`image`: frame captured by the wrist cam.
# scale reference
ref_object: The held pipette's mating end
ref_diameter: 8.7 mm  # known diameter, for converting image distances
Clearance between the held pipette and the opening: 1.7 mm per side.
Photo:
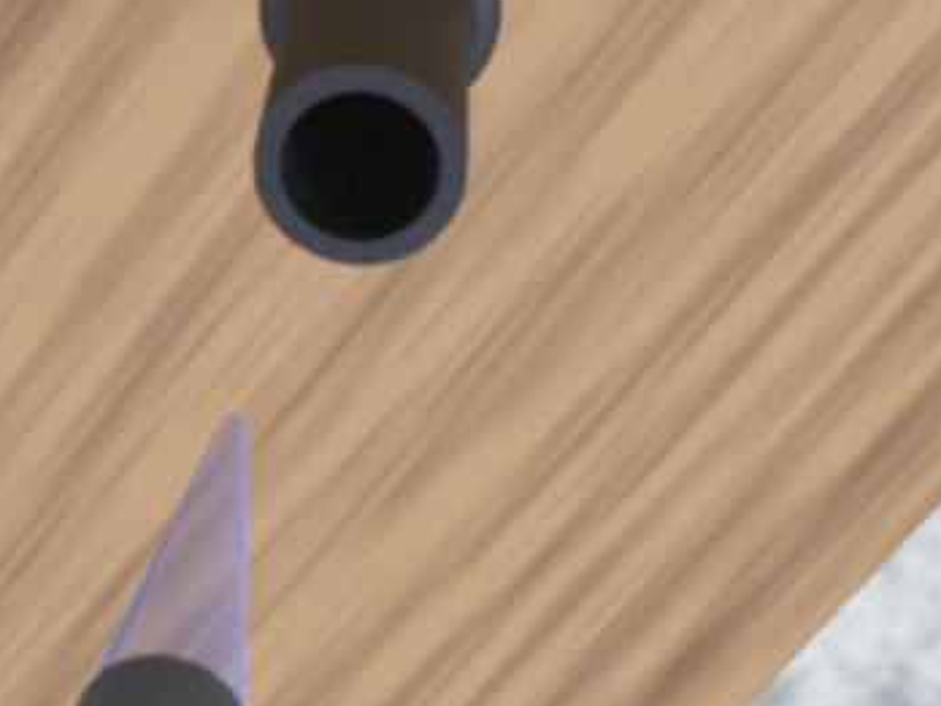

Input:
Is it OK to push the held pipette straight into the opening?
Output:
No. Shift the held pipette 5.8 mm right and 8.5 mm to the near side. Then guide it straight in.
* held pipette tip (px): (233, 425)
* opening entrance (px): (360, 167)
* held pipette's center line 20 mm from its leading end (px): (194, 587)
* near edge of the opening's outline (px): (373, 91)
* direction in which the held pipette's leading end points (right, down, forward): [0.05, -0.35, 0.94]
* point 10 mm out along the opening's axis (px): (353, 219)
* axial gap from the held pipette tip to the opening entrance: 27.0 mm
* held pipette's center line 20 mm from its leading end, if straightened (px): (199, 588)
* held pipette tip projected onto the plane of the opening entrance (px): (267, 257)
